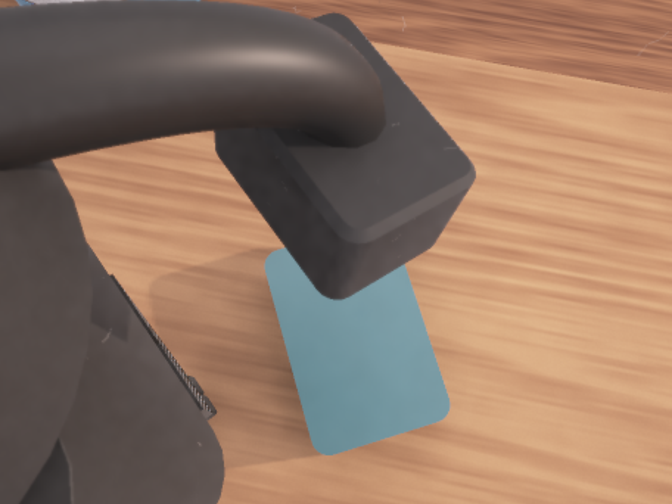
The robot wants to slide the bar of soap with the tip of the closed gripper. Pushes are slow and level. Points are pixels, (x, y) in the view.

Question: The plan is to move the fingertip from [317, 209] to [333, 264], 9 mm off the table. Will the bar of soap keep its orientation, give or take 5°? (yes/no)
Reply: yes
